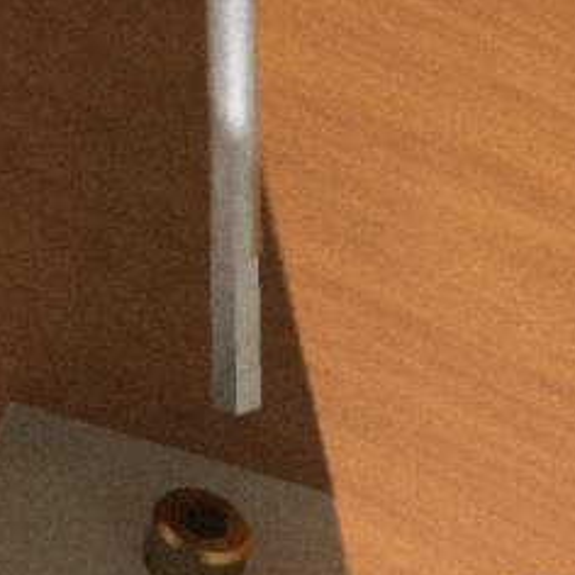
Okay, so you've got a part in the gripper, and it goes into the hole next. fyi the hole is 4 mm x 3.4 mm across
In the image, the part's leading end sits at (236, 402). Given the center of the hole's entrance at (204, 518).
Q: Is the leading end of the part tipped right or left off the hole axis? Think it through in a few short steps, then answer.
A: Leading end at (236, 402)
20 mm back along its center line: (232, 99)
If it were straight, that would be at (318, 109)
The difference has a component of 84.8 px left
At about 15.29 px/mm, that's 84.8 / 15.29 = 5.5 mm
Its rear end leans asin(5.5 / 20) = 16° that way, so its leading end points right
So: right
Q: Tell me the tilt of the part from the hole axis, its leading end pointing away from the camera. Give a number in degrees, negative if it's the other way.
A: +4
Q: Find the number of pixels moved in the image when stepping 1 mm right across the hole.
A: 15.5
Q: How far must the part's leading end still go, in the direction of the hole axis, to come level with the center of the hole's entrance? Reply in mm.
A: 7.9 mm
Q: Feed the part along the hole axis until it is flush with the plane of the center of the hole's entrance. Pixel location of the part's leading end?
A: (204, 519)
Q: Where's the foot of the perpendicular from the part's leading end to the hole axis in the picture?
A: (236, 401)
